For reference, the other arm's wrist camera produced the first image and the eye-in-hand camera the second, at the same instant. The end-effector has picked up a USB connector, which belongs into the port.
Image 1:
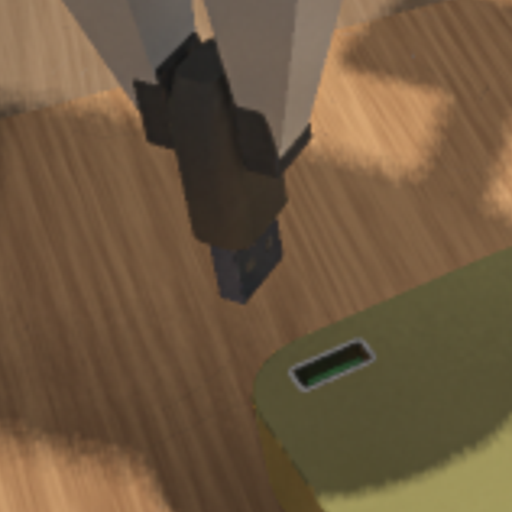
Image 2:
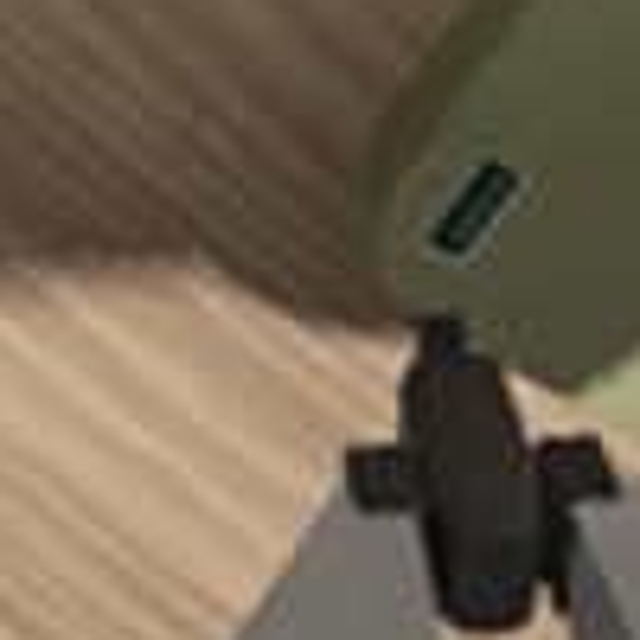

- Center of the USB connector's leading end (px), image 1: [252, 277]
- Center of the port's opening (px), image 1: [332, 364]
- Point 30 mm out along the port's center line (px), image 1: [308, 227]
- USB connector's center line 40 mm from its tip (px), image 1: [211, 64]
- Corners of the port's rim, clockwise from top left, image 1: [290, 370], [359, 340], [373, 358], [304, 389]
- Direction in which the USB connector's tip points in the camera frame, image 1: [0.02, 0.72, 0.69]
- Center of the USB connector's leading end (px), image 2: [435, 363]
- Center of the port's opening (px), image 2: [473, 208]
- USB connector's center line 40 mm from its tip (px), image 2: [492, 581]
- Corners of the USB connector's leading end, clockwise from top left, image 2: [415, 311], [460, 310], [455, 413], [411, 414]
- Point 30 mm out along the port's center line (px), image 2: [514, 325]
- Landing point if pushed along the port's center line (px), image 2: [412, 268]
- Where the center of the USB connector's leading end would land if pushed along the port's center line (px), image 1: [274, 383]
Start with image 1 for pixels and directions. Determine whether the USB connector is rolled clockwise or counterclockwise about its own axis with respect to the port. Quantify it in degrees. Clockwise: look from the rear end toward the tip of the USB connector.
Counterclockwise, 34 degrees
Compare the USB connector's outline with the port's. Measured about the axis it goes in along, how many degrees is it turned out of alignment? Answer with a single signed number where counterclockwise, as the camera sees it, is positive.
+34 degrees
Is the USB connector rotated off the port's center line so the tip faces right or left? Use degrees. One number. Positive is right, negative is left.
-1
